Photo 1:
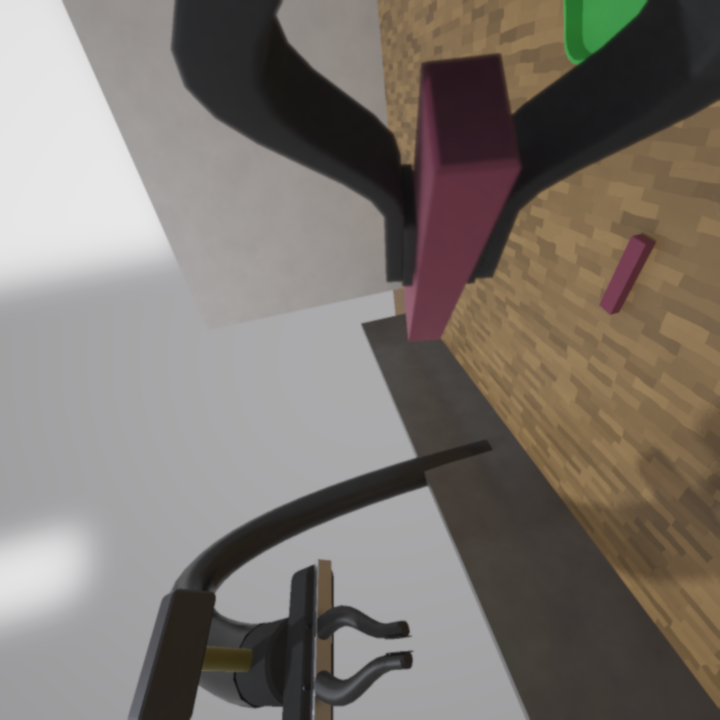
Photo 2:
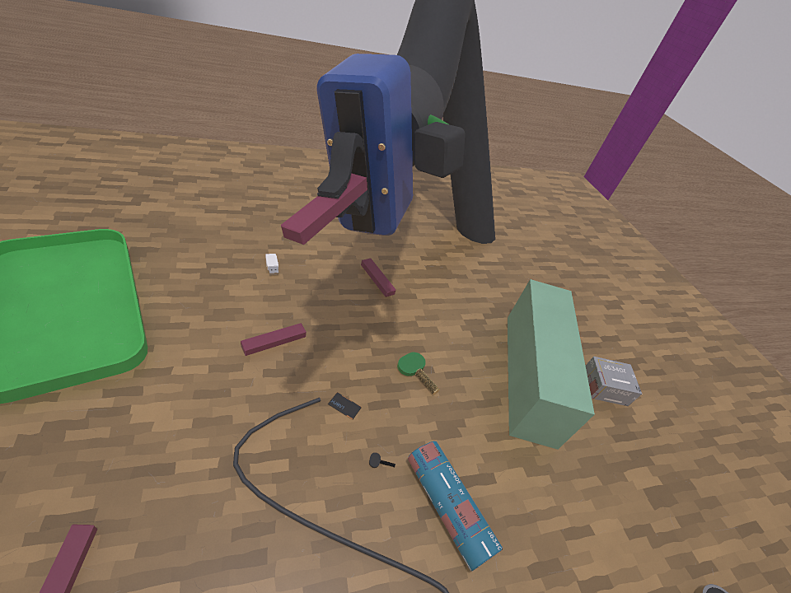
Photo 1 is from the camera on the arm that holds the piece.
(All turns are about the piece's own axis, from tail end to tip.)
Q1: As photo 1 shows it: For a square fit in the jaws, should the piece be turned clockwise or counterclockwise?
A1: clockwise

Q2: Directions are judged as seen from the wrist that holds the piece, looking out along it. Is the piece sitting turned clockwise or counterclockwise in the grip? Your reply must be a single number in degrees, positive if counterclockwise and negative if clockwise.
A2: 2
